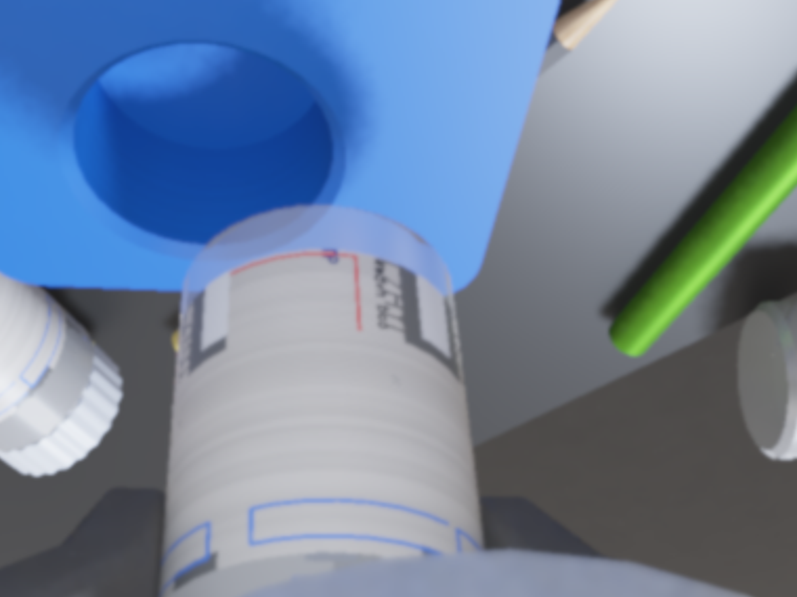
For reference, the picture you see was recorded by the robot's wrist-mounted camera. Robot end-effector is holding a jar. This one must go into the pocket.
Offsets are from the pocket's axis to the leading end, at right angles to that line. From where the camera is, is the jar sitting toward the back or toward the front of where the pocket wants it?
back

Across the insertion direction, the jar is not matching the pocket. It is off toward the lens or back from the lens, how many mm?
Back from the lens, 5 mm.

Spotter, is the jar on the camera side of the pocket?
No

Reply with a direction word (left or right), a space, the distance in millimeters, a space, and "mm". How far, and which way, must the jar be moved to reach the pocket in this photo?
left 18 mm
